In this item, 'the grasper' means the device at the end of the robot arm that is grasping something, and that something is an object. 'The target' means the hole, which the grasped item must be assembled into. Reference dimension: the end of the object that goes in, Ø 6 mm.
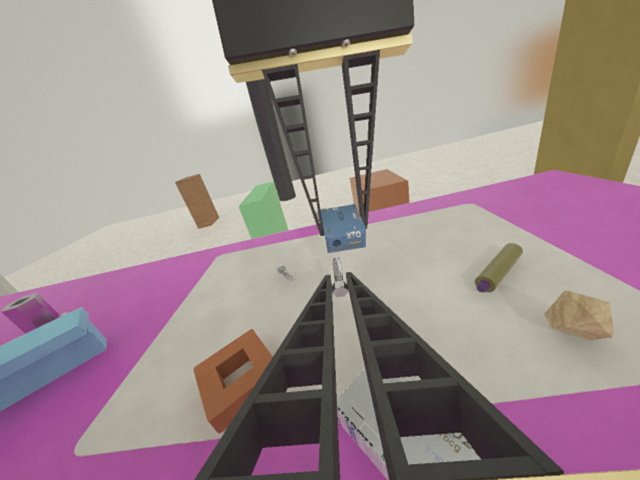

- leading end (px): (336, 259)
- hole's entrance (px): (336, 243)
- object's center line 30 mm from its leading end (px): (340, 291)
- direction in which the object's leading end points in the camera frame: [-0.03, -0.57, 0.82]
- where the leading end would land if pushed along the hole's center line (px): (333, 248)

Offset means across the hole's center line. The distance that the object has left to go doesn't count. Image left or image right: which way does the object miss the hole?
Image left

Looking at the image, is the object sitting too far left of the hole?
Yes

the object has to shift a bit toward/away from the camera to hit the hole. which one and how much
toward, 4.7 mm

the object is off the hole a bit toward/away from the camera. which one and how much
away, 4.7 mm

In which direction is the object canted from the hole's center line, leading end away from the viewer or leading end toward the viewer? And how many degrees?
away, 2°

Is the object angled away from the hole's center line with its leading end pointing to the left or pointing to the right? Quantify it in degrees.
right, 3°

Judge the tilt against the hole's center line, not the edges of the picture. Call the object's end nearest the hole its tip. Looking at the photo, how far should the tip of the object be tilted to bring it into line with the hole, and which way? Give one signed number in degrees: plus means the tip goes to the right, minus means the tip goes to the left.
-3°
